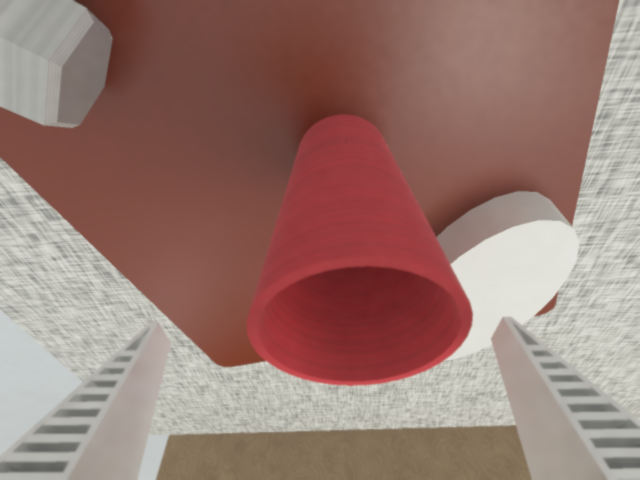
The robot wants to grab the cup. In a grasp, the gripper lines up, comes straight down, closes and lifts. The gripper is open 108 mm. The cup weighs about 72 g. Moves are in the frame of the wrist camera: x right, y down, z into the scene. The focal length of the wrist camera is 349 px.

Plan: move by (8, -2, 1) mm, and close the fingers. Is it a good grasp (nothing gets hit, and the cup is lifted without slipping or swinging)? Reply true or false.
true

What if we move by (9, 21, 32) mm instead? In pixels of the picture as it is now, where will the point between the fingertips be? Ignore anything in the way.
(349, 360)

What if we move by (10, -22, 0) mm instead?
(359, 262)

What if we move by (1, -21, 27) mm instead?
(330, 261)

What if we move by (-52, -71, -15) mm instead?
(147, 94)
